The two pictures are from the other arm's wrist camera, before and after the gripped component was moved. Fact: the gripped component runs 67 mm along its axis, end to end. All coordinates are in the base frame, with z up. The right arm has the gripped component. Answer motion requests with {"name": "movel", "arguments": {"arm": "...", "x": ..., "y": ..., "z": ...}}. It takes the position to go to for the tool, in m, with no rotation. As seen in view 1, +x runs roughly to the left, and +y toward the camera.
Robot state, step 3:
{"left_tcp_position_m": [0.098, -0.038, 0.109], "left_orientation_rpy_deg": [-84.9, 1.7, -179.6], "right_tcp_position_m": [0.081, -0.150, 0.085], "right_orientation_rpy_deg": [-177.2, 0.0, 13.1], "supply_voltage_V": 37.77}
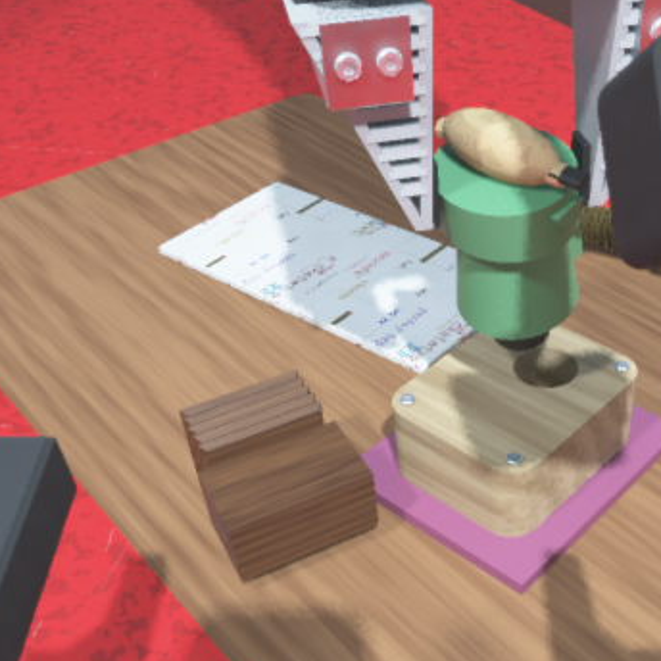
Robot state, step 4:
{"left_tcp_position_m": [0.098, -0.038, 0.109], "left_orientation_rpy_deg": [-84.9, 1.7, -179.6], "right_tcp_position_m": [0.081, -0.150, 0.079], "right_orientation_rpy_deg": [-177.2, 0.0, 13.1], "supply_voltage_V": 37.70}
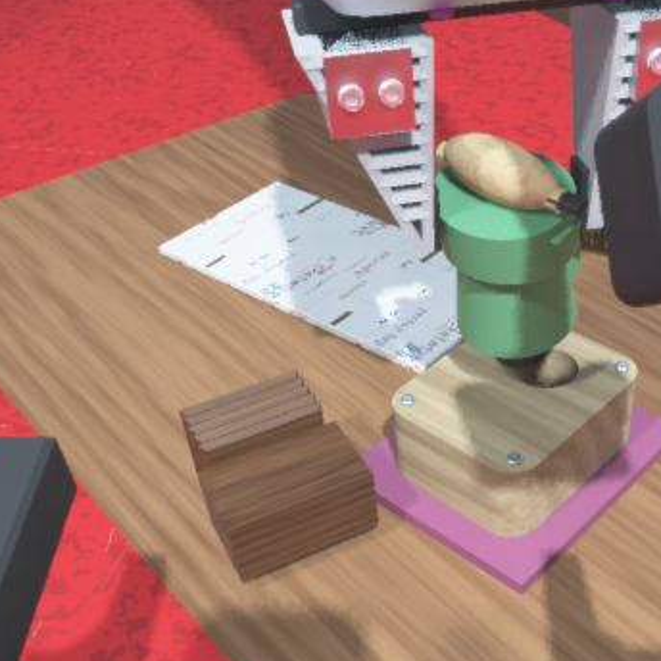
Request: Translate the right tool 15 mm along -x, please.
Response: {"name": "movel", "arguments": {"arm": "right", "x": 0.066, "y": -0.150, "z": 0.079}}

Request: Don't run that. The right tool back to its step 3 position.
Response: {"name": "movel", "arguments": {"arm": "right", "x": 0.081, "y": -0.150, "z": 0.085}}
